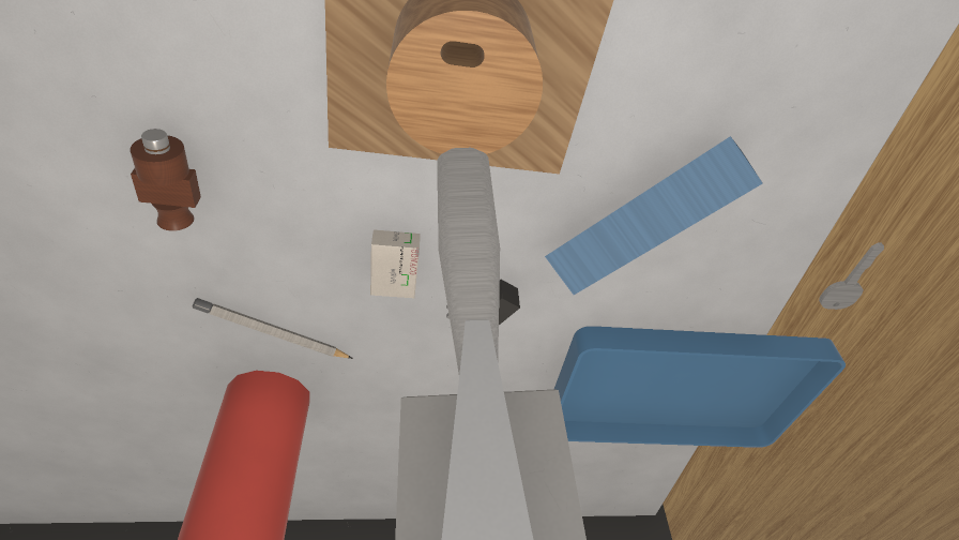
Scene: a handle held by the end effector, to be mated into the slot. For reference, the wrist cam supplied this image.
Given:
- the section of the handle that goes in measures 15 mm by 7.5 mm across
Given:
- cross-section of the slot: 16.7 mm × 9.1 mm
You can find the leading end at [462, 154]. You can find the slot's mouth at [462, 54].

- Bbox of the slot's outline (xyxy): [440, 41, 484, 67]
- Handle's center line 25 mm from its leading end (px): [466, 207]
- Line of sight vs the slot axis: 24°
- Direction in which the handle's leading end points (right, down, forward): [-0.05, -0.70, 0.71]
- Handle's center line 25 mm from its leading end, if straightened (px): [463, 207]
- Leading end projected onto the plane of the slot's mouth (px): [459, 55]
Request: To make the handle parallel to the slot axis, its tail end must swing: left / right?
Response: Left
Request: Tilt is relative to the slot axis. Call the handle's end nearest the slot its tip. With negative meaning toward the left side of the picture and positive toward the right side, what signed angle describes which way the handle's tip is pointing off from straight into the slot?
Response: -2°
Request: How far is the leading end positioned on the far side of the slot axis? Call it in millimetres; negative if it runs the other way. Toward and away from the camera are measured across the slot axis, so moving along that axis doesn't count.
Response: 0.3
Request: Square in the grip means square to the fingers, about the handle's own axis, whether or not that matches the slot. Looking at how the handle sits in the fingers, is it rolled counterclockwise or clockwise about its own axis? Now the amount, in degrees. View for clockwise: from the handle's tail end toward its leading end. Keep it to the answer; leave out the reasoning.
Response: 0°
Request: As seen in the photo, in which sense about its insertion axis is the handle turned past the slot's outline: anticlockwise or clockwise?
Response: anticlockwise
